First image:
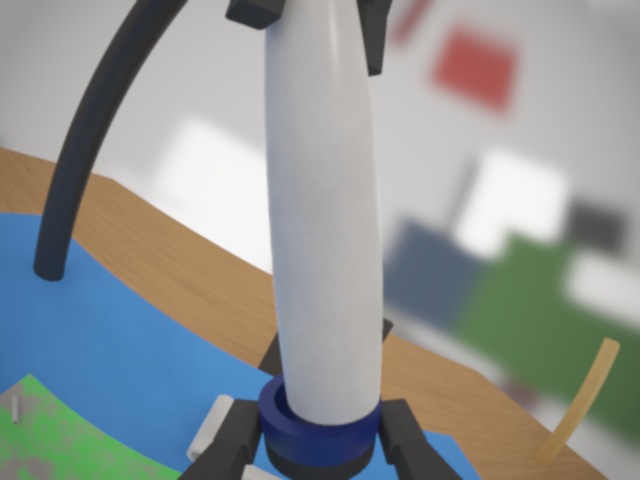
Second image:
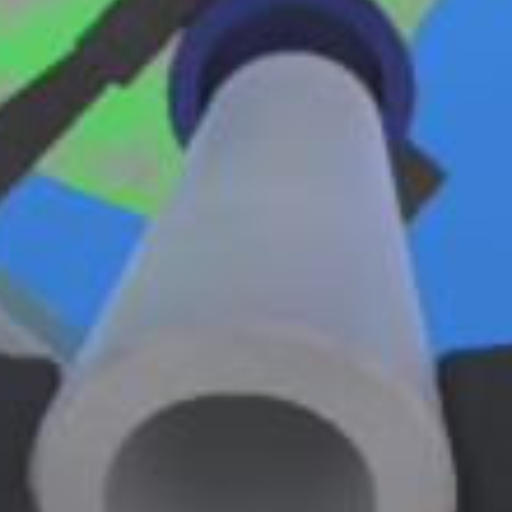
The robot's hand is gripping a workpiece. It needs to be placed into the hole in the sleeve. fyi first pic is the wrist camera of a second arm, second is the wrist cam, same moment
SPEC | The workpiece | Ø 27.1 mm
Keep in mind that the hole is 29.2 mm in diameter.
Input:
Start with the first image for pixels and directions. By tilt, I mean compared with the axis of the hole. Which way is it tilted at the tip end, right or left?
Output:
right
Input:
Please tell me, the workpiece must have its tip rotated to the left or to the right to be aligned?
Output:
To the left.
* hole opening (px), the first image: (319,396)
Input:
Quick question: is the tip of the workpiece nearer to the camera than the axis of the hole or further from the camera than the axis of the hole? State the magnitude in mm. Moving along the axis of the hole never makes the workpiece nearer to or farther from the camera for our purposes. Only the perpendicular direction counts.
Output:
nearer, 4 mm
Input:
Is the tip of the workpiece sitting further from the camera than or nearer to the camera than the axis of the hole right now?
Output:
nearer
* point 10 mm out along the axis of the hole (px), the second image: (293,108)
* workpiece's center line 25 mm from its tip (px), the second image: (287,177)
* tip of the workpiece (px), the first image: (333,393)
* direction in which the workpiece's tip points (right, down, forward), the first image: [0.06, 0.99, 0.10]
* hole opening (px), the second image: (291,95)
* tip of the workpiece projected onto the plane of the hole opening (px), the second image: (291,131)
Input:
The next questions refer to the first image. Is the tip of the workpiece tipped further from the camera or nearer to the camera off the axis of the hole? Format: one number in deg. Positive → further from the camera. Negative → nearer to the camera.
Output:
1.4
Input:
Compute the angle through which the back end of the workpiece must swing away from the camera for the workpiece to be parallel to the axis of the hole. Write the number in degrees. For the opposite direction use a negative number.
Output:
1.4
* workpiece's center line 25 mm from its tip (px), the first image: (329,318)
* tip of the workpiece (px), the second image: (292,138)
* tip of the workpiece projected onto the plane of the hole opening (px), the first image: (333,404)
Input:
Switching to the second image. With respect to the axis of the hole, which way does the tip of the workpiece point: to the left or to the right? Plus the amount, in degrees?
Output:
right, 3.4 degrees
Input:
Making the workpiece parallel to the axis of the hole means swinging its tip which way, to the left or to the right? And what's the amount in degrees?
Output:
left, 3.4 degrees
